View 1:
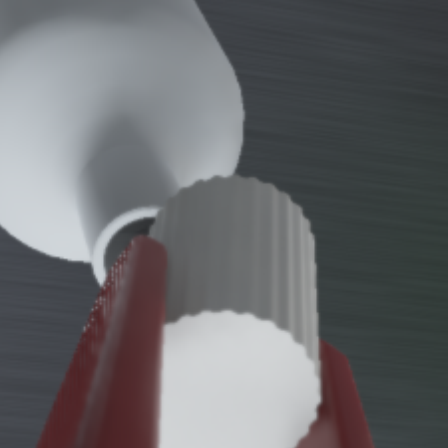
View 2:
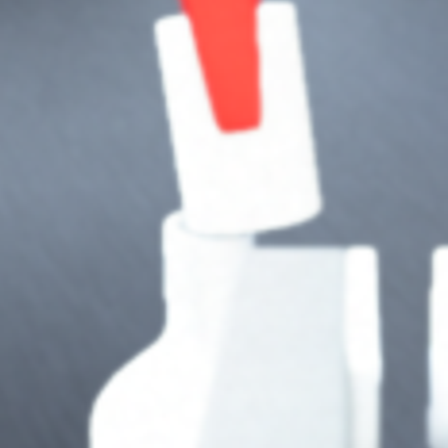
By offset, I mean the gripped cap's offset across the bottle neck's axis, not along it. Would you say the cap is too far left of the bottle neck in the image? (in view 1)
No
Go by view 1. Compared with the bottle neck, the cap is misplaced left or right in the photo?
Right
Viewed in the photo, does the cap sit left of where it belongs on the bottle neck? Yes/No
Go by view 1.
No
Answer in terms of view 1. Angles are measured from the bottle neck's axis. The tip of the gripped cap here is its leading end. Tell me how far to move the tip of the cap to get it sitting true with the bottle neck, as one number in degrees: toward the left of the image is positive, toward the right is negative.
13.2°
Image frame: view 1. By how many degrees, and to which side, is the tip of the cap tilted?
13.2° to the right
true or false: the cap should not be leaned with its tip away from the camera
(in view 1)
true
